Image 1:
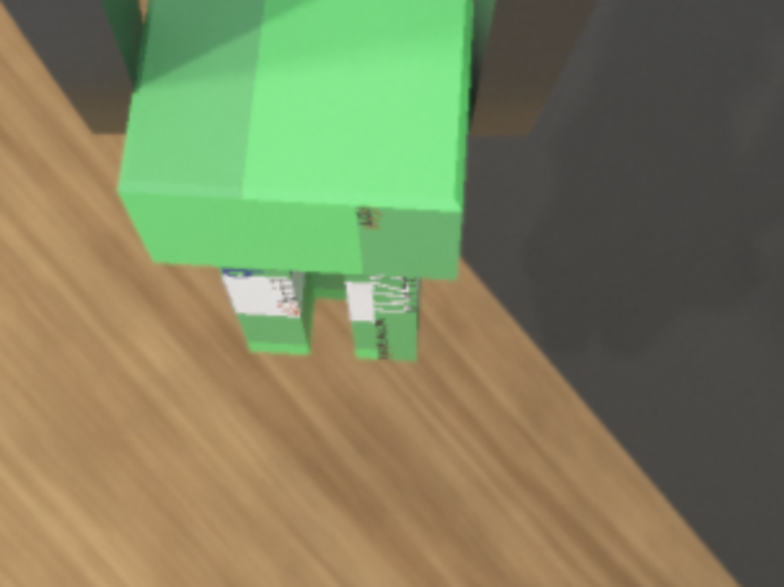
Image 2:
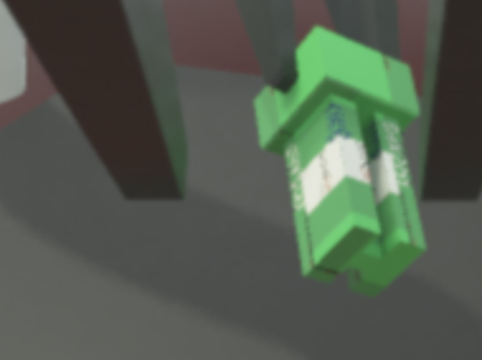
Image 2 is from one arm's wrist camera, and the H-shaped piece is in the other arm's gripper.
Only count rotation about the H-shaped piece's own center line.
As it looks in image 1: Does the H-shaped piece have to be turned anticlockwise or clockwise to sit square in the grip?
Anticlockwise
